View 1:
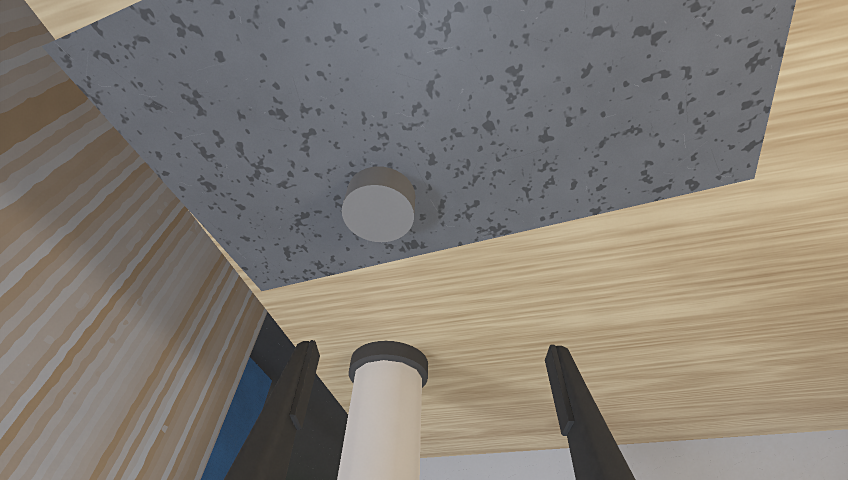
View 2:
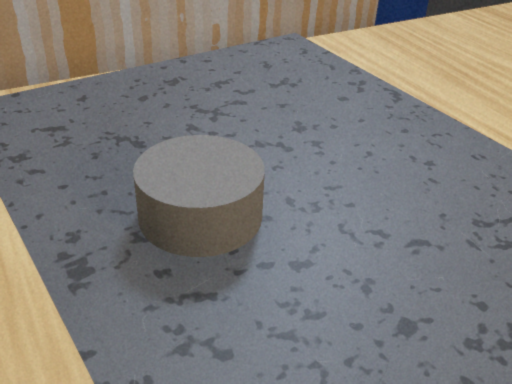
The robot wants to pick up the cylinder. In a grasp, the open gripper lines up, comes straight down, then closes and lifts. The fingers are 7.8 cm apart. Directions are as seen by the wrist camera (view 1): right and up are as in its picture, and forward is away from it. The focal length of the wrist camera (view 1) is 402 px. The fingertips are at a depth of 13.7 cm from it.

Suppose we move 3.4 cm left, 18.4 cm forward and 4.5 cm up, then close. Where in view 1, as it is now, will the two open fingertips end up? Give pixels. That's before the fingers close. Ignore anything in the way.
[336, 230] and [433, 231]

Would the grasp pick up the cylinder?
No

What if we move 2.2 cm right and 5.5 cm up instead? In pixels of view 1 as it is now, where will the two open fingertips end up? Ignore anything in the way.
[381, 187] and [610, 189]

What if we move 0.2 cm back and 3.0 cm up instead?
[316, 261] and [548, 264]

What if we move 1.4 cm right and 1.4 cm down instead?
[357, 389] and [586, 394]

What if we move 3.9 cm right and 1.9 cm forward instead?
[430, 334] and [633, 338]
